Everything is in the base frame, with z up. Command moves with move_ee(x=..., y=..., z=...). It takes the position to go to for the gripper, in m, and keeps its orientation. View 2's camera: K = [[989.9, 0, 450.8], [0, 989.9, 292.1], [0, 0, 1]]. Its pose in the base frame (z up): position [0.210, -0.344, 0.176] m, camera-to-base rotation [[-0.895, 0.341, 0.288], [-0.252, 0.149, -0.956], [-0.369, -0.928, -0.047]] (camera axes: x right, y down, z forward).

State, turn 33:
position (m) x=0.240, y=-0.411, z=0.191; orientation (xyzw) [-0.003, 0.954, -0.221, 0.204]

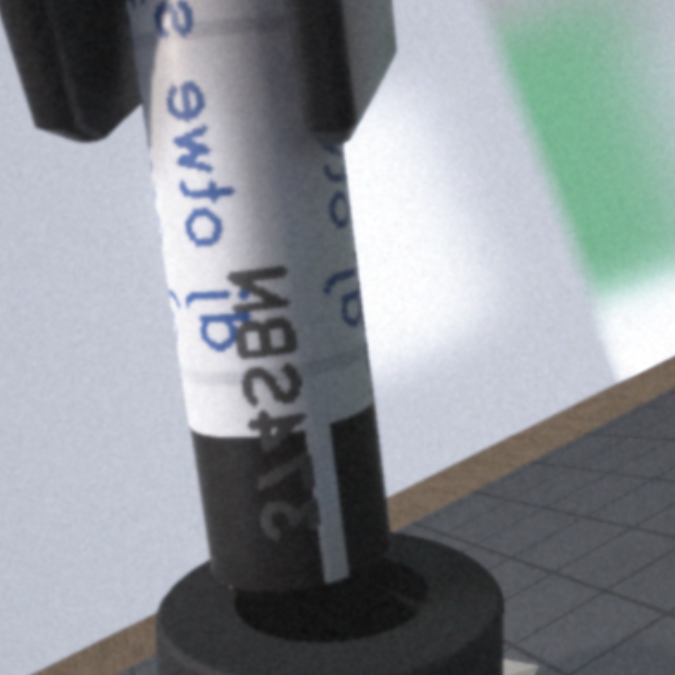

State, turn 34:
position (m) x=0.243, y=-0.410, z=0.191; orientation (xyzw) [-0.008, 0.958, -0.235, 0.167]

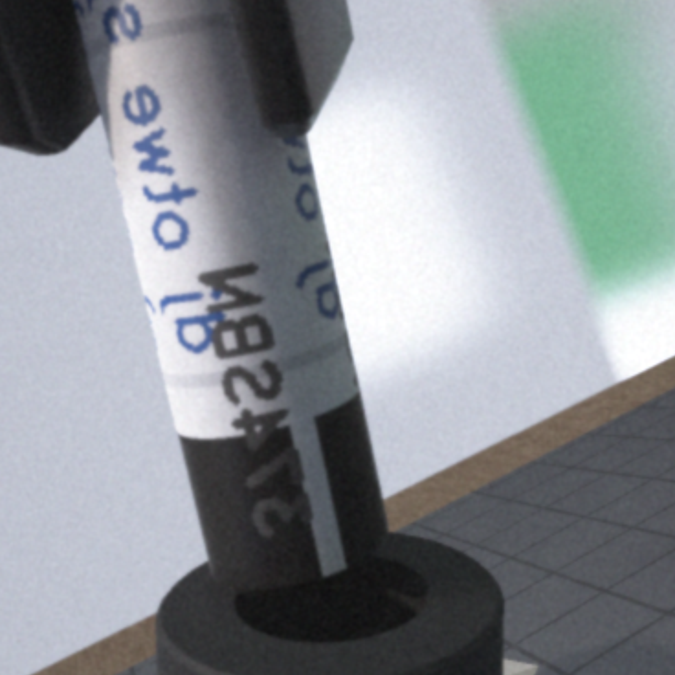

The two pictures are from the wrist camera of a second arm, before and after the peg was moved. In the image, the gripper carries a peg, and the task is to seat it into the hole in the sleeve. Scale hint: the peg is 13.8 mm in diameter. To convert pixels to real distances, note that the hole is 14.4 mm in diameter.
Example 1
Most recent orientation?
[-0.008, 0.958, -0.235, 0.167]

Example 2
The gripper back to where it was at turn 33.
move_ee(x=0.240, y=-0.411, z=0.191)

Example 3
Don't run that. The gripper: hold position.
move_ee(x=0.243, y=-0.410, z=0.191)
